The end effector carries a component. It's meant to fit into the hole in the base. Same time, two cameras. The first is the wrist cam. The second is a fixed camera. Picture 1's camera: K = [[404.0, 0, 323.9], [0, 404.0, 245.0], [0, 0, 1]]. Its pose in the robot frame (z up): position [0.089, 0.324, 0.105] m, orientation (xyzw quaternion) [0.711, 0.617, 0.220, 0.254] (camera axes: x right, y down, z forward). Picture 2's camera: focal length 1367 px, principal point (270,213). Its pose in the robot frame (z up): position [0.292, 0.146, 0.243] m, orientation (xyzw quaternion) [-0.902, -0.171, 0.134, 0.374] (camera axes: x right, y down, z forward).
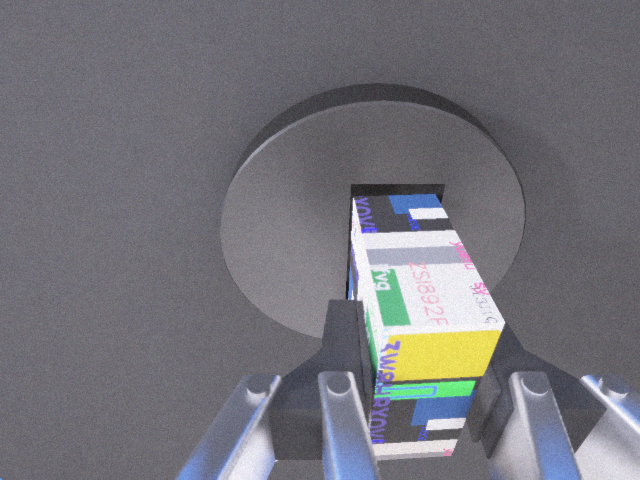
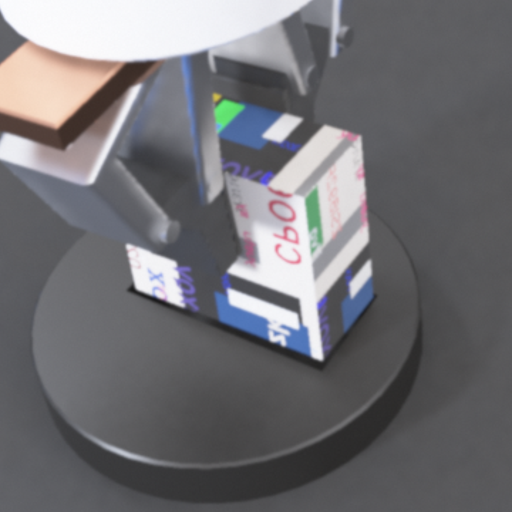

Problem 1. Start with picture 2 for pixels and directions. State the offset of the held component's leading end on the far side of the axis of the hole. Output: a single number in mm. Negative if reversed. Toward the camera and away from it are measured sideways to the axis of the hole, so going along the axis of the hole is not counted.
-1.5
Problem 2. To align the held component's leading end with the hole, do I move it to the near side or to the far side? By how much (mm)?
Far side, 1.5 mm
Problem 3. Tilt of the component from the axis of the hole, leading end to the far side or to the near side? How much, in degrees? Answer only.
Near side, 4°
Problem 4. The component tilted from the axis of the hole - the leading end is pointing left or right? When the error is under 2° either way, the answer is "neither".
neither
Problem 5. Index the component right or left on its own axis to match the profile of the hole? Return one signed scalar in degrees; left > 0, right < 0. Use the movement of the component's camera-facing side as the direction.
0
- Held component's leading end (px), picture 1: (385,267)
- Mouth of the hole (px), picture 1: (388,260)
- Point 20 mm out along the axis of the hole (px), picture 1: (397,309)
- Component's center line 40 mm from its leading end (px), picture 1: (417,380)
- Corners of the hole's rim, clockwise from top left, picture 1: (350,184), (445,184), (416,318), (344,318)
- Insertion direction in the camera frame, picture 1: [0.00, -0.63, 0.77]
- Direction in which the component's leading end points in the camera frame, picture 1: [-0.06, -0.61, 0.79]
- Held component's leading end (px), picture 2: (252,292)
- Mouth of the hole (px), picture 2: (250,293)
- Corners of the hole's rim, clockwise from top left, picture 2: (186,223), (378,295), (321,371), (125,290)
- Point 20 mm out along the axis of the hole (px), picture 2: (238,232)
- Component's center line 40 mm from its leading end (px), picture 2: (231,156)
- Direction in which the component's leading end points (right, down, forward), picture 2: [0.10, 0.76, 0.64]
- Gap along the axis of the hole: 1.5 mm
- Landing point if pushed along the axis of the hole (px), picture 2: (253,297)
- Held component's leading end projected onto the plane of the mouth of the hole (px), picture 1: (385,263)
